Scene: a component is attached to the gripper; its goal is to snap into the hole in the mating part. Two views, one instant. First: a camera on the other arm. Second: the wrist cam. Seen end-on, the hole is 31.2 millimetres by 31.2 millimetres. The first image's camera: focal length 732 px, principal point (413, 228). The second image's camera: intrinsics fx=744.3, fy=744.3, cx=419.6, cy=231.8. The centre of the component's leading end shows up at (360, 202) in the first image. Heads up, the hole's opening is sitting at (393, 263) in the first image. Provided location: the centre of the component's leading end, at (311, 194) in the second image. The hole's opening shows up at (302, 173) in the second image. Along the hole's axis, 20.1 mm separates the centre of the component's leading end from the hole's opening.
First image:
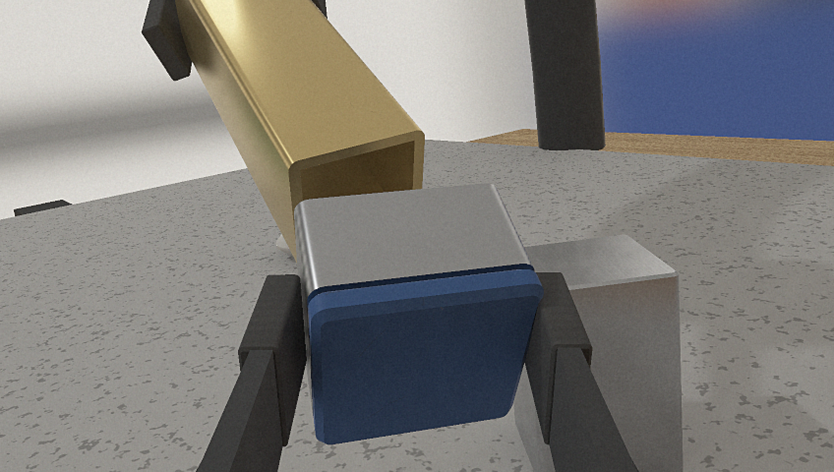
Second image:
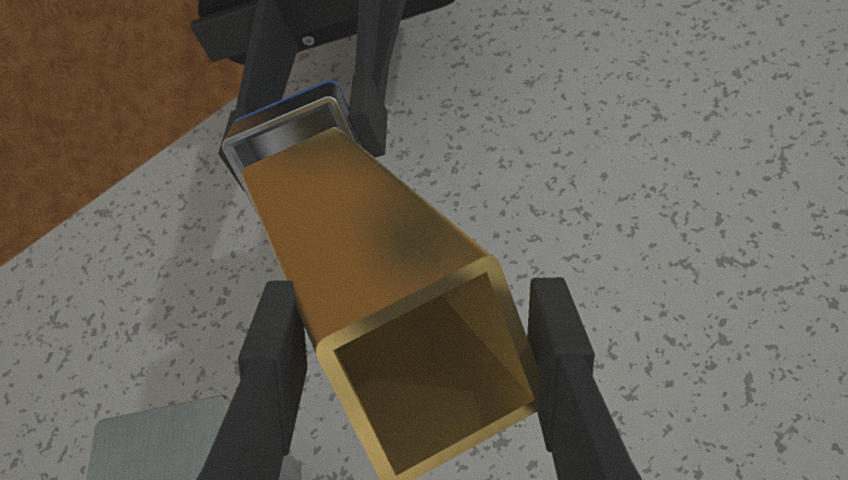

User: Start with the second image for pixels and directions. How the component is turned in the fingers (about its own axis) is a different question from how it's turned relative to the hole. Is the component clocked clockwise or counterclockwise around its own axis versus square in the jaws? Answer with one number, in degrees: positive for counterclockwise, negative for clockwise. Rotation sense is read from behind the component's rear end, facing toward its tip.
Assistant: 21
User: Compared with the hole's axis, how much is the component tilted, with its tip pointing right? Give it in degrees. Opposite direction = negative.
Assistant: -12
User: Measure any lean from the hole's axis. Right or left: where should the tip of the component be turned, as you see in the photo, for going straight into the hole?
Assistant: right
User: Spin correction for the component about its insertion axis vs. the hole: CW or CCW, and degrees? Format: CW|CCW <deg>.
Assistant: CCW 2
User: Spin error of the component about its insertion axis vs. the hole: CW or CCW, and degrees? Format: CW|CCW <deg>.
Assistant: CW 2
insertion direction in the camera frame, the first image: [0.22, 0.68, -0.71]
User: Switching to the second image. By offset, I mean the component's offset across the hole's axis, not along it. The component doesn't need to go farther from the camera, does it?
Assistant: Yes, it does.
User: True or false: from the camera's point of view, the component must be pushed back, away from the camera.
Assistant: True
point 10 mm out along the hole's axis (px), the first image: (384, 228)
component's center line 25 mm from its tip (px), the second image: (329, 220)
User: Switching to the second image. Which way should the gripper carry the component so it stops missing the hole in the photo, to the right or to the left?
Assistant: It should carry it to the left.
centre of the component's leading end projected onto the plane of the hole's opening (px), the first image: (376, 268)
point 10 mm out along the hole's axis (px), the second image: (301, 184)
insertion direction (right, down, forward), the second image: [-0.09, -0.38, 0.92]
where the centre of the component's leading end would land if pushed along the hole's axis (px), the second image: (314, 172)
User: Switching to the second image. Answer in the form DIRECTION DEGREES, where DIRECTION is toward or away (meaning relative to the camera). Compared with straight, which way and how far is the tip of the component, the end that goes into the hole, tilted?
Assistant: away 6
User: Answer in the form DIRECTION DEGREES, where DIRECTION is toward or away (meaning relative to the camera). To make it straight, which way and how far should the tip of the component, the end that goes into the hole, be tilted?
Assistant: toward 6
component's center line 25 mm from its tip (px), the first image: (318, 139)
